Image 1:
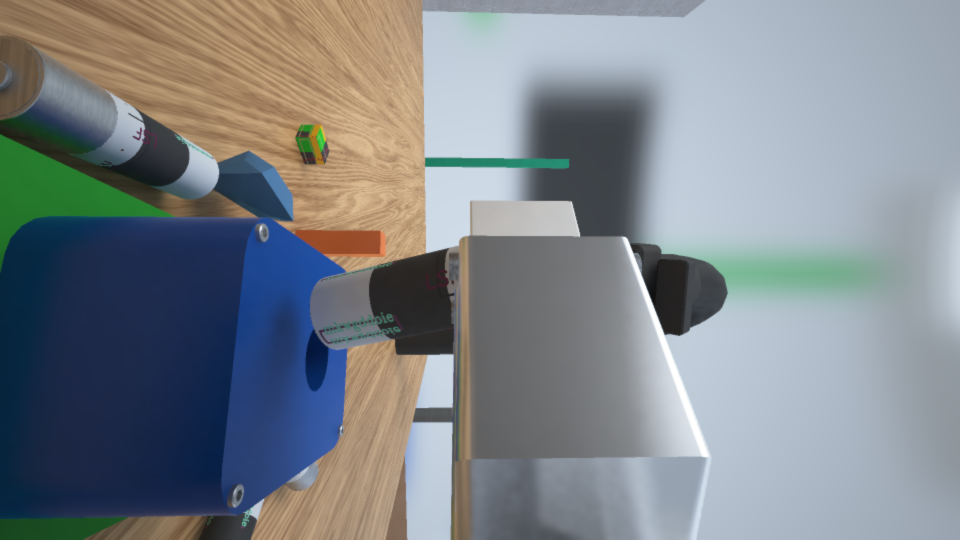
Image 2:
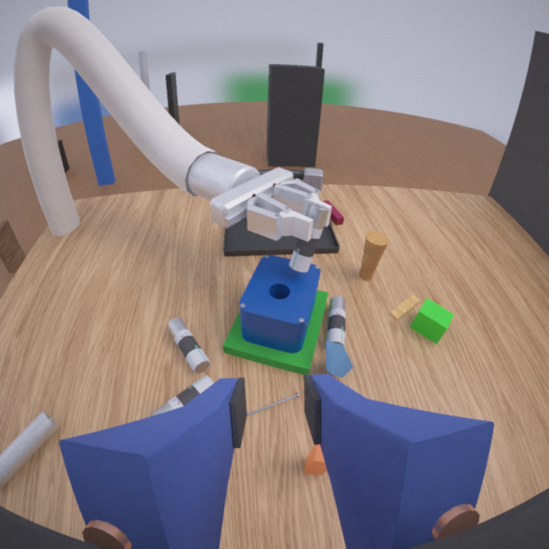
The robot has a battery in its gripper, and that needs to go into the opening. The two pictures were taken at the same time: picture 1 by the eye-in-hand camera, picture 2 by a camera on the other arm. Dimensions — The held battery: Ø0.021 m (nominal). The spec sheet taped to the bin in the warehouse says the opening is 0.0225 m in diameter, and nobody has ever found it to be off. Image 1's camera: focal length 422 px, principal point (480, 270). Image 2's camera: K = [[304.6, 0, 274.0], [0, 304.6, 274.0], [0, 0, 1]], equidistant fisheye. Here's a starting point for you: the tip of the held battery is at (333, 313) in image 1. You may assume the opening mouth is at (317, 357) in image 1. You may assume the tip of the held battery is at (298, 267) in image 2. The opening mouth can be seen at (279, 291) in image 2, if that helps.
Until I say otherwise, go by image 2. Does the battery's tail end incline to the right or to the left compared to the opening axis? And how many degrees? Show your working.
Tip at (298, 267)
50 mm back along its center line: (313, 224)
If it were straight, that would be at (303, 228)
The difference has a component of 10.6 px to the right
At about 1.02 px/mm, that's 10.6 / 1.02 = 10.4 mm
Its tail end leans asin(10.4 / 50) = 12° that way, so its tip points to the left
So: 12° right
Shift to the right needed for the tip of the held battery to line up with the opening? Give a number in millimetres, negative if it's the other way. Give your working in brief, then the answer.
Tip at (298, 267), opening at (279, 291)
Gap along the axis ≈ 12.9 mm
Pushed straight in, it lands at (297, 276)
Its miss has a component of 16.5 px to the right
Scale that way ≈ 0.94 px/mm
Offset = 16.5 / 0.94 = 17.6 mm
So: -17.6
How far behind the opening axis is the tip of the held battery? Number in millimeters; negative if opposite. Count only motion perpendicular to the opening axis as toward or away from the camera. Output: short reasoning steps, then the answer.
Image 2: tip at (298, 267), opening at (279, 291)
Image 1: tip at (333, 313), opening at (317, 357)
Let g be the gap along the axis, d the offset away from image 2's camera, and s the offset to the right in image 2
s ≈ 17.6 mm
In image 2 it looks 26.4 mm out along the axis: 0.69 g + 0.72 d - 0.03 s = 26.4
In image 1 it looks 3.3 mm out along the axis: 0.95 g - 0.31 d - 0.06 s = 3.3
Solving: g = 12.8 mm, d = 25.1 mm
So: +25.1
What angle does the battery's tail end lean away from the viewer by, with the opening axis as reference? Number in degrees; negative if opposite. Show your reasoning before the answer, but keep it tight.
If it were straight, the battery would be seen about 48° from end-on
It's seen about 66° from end-on
Its tail end leans 66 - 48 = 18° away from the viewer, so its tip points toward the viewer
So: +18
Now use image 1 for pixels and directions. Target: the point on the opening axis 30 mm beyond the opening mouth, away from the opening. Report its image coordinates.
(405, 357)
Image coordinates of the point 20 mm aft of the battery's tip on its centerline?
(395, 299)
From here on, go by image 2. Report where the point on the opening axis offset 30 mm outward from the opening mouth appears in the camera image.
(280, 269)
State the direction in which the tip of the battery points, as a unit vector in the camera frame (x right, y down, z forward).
[-0.27, 0.86, 0.44]
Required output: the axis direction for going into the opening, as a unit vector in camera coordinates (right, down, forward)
[-0.03, 0.73, 0.69]
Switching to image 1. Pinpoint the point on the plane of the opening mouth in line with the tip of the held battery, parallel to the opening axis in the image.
(287, 313)
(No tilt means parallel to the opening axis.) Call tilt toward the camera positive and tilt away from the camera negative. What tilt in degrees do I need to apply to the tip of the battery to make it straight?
+19°
